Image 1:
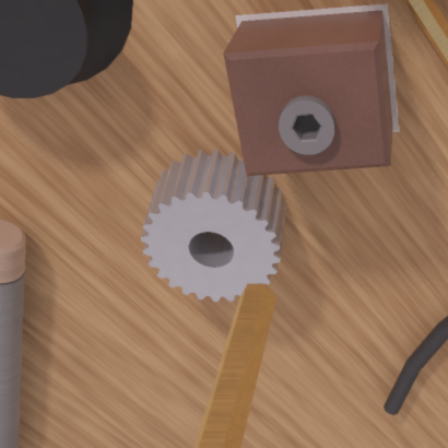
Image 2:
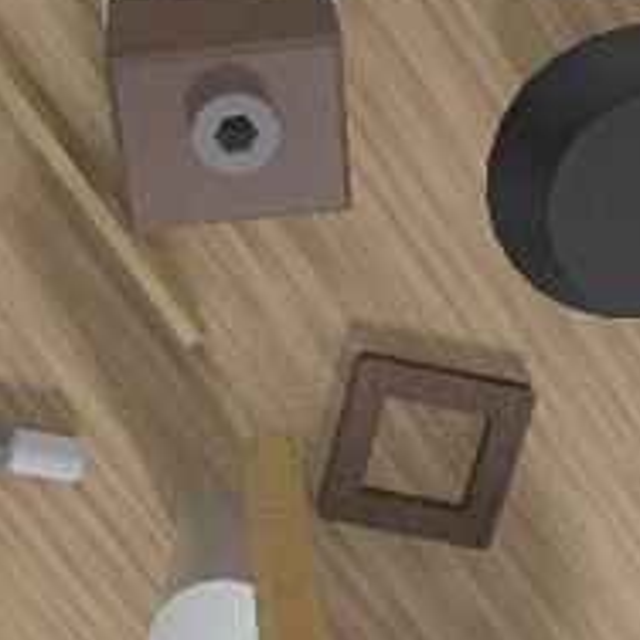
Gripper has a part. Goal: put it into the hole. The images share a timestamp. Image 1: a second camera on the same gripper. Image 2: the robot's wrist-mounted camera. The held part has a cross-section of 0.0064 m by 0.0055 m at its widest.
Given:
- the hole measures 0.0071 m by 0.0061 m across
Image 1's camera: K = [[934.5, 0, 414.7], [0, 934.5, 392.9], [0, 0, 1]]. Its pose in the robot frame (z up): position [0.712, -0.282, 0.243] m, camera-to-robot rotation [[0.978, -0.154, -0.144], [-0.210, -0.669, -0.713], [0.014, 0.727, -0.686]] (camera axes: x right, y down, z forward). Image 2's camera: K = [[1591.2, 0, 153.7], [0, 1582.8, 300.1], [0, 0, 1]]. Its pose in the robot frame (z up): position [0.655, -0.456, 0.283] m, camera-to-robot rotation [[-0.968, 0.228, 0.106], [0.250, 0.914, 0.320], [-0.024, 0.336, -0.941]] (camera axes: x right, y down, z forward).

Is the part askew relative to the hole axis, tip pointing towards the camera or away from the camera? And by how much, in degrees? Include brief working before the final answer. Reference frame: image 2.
If it were straight, the part would be seen about 36° from end-on
It's seen about 36° from end-on
Its rear end leans 36 - 36 = 0°
Answer: 0 degrees

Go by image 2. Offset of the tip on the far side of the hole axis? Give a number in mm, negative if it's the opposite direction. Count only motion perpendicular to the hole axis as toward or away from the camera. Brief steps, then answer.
Image 2: tip at x=270, y=444, hole at x=235, y=134
Image 1: tip at x=258, y=296, hole at x=306, y=128
Let g be the gap along the axis, d the offset away from image 2's camera, and s the offset to the right in image 2
s ≈ 0.4 mm
In image 2 it looks 35.3 mm out along the axis: 0.42 g + 0.91 d = 35.3
In image 1 it looks 29.5 mm out along the axis: 0.36 g - 0.86 d + 0.36 s = 29.5
Solving: g = 82.9 mm, d = 0.5 mm
Answer: 0.5

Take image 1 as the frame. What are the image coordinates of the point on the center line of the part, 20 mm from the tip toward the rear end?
x=241, y=360

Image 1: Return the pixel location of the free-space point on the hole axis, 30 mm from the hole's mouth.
x=293, y=176

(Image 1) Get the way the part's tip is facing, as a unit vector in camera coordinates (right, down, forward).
[0.00, -0.59, 0.81]

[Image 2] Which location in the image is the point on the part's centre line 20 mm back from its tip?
x=282, y=558

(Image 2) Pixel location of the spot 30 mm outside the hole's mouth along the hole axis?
x=244, y=222

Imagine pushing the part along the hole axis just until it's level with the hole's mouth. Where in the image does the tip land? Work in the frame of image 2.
x=238, y=137

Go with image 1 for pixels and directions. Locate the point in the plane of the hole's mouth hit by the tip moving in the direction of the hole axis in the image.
x=304, y=125
